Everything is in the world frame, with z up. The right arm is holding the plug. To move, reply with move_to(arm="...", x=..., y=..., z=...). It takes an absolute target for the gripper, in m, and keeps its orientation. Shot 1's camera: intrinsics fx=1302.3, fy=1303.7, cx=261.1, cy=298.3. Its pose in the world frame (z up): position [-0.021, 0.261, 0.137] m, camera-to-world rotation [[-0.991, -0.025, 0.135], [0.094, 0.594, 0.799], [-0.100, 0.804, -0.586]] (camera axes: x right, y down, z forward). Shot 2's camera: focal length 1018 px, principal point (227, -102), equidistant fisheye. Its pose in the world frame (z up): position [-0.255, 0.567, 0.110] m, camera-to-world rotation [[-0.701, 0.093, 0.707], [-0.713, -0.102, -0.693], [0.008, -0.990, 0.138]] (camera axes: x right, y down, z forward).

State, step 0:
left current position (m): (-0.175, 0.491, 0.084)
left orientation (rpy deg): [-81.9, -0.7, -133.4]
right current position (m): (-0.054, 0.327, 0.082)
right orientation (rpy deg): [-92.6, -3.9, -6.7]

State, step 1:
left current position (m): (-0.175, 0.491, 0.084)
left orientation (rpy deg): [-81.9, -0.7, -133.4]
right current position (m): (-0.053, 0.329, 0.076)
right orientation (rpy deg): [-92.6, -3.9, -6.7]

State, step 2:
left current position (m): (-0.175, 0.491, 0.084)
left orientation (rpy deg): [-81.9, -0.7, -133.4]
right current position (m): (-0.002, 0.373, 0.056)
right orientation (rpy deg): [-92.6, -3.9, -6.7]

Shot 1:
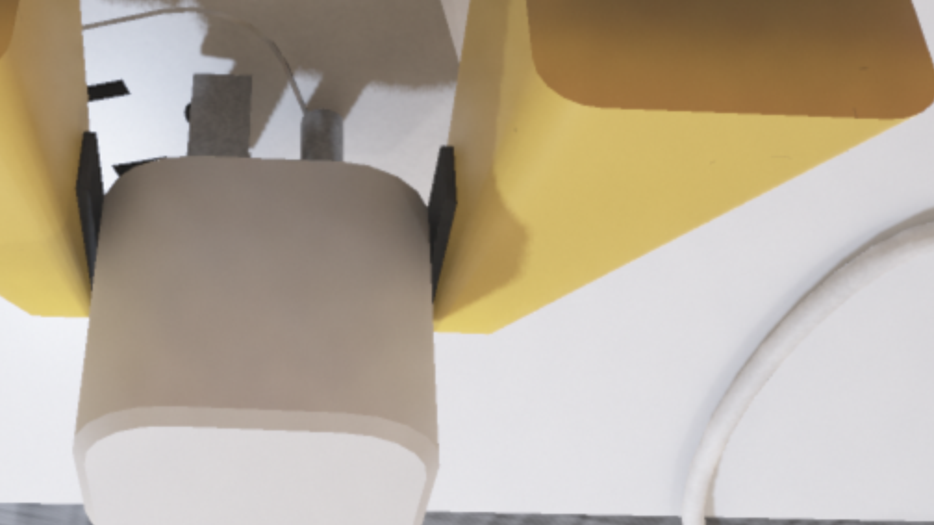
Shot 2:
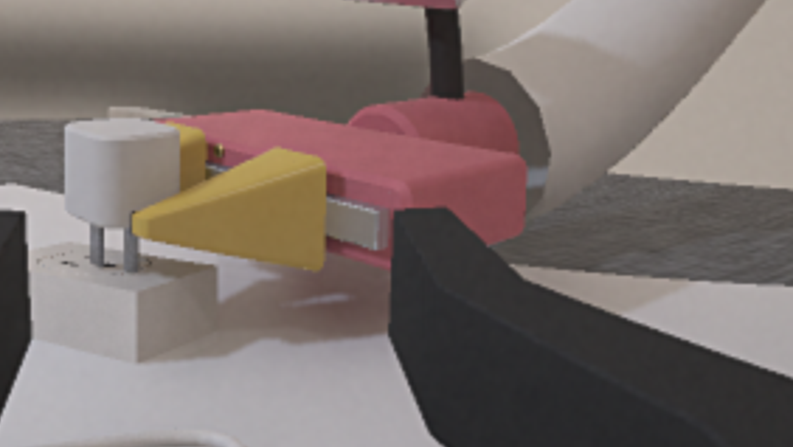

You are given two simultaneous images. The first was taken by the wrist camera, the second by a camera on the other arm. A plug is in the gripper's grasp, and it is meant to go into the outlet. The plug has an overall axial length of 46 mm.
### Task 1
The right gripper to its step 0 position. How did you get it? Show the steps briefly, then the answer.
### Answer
Now at (-0.002, 0.373, 0.056)
Move by (-0.052, -0.046, 0.026)
x: -0.002 - 0.052 = -0.054
y: 0.373 - 0.046 = 0.327
z: 0.056 + 0.026 = 0.082
=> move_to(arm="right", x=-0.054, y=0.327, z=0.082)
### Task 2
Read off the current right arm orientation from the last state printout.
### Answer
[-92.6, -3.9, -6.7]
